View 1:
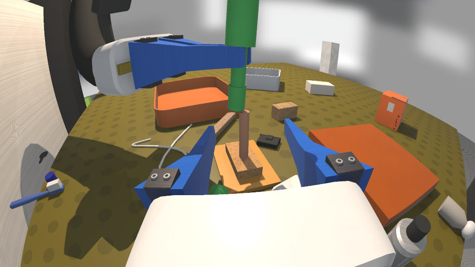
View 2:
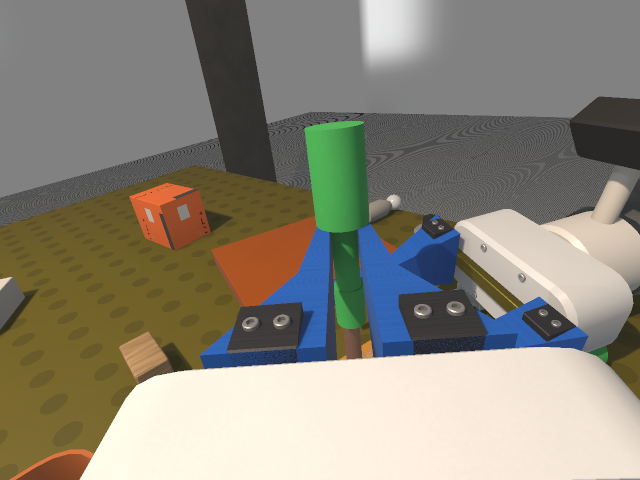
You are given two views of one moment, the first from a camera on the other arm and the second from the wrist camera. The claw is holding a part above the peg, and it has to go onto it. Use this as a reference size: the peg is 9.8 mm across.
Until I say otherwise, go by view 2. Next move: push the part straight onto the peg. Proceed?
Not yet. Swing the part's back end 4° to the near side, pivoting on its bottom. Shift the part 8.0 mm to the far side. Then guide it straight on.
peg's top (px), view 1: (244,111)
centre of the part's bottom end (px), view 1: (236,108)
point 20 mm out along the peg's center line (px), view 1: (244,91)
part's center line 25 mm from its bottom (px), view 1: (237,82)
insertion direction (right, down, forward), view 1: [0.01, 0.87, 0.50]
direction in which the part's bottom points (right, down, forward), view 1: [-0.06, 0.86, 0.51]
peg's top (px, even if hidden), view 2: (350,314)
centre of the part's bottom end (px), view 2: (351,320)
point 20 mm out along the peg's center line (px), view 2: (347,285)
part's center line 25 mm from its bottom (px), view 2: (348,281)
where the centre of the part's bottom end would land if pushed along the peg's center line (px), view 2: (351,323)
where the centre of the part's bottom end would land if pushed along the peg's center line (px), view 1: (236,110)
